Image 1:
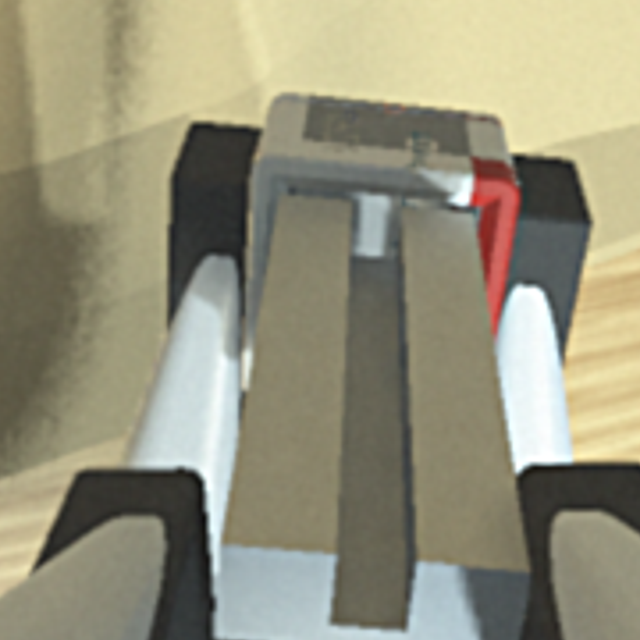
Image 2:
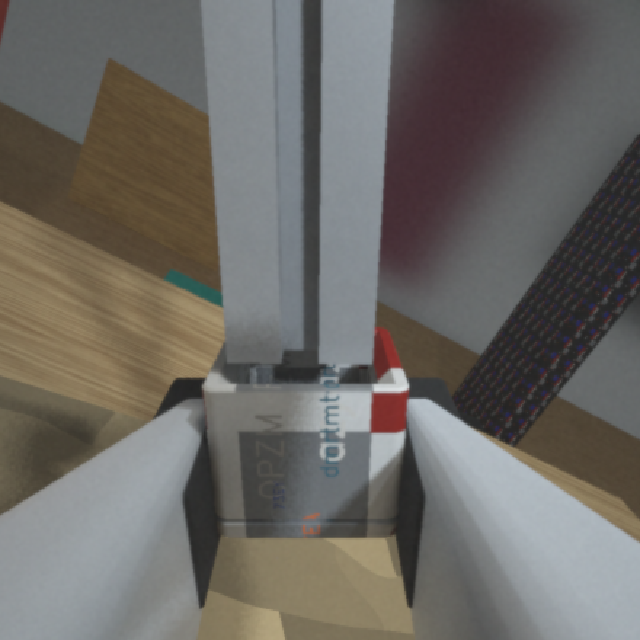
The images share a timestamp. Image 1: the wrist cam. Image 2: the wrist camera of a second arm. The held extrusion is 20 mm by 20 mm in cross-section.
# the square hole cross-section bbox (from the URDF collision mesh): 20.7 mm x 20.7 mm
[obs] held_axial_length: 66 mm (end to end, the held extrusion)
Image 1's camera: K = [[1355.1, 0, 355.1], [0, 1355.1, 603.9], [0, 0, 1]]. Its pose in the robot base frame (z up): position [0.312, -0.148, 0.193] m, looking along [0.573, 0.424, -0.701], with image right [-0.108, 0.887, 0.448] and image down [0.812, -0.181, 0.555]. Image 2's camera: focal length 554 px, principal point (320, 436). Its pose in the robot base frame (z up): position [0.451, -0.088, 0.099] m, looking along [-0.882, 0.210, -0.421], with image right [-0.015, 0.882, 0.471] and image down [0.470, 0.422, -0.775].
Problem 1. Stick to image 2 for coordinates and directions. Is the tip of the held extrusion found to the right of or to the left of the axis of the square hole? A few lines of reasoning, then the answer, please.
Tip at (302, 340), square hole at (307, 353)
Gap along the axis ≈ 1.9 mm
Pushed straight in, it lands at (302, 351)
Its miss has a component of 5.1 px left
Scale that way ≈ 6.47 px/mm
Offset = 5.1 / 6.47 = 0.8 mm
=> left
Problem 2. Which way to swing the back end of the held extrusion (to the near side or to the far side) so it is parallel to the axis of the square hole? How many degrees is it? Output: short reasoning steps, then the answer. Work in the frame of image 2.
If it were straight, the held extrusion would be seen about 72° from end-on
It's seen about 71° from end-on
Its back end leans 72 - 71 = 1° to the near side, so its tip points to the far side
=> 1 degree to the far side
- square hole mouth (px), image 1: (374, 295)
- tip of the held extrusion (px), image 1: (367, 294)
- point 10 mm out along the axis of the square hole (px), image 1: (373, 333)
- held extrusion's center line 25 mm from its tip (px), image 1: (365, 401)
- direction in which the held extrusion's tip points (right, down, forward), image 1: [0.01, -0.58, 0.81]
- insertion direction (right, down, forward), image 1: [0.02, -0.57, 0.82]
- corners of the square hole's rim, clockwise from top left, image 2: (247, 333), (369, 333), (380, 378), (230, 378)
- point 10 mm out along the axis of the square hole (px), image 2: (306, 288)
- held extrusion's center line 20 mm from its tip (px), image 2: (301, 199)
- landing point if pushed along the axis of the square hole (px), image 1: (367, 288)
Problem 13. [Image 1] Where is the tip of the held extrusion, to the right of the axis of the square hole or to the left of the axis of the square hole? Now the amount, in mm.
0.8 mm left
